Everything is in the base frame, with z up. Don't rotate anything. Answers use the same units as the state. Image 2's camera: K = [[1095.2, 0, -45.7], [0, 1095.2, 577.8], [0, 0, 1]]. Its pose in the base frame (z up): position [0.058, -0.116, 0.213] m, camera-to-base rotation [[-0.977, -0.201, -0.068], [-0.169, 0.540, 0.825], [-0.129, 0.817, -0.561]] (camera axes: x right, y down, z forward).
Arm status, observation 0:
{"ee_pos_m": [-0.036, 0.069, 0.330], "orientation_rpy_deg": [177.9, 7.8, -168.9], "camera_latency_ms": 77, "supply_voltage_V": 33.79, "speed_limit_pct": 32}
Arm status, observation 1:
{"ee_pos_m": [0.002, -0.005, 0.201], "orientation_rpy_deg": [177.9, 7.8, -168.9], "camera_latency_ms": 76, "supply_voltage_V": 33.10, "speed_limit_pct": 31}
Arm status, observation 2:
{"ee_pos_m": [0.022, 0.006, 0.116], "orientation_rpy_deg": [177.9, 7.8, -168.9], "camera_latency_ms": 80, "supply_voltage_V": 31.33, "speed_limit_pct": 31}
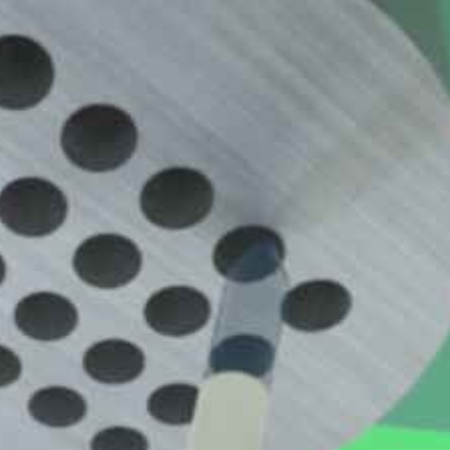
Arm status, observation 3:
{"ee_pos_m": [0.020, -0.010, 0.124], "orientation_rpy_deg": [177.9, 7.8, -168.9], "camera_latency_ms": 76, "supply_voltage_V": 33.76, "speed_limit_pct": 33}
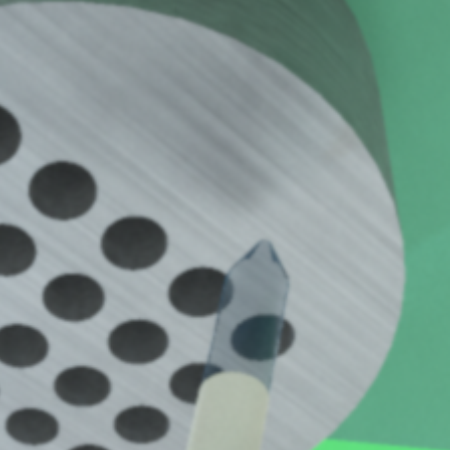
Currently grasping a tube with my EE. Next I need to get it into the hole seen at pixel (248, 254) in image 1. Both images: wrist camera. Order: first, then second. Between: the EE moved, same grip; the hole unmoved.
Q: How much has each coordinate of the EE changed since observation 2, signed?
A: [-0.002, -0.016, 0.008]
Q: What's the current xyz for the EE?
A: [0.020, -0.010, 0.124]
